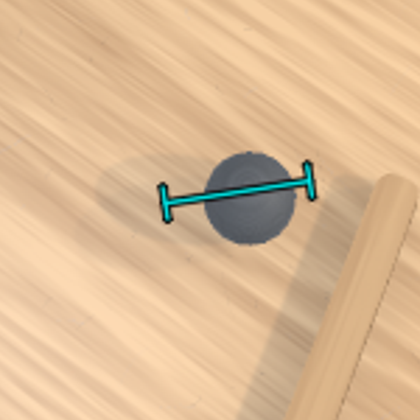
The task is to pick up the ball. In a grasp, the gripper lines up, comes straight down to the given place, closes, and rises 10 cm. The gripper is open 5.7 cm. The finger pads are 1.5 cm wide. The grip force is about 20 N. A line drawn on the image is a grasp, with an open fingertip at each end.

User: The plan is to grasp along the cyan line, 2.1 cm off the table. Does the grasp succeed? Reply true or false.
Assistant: true
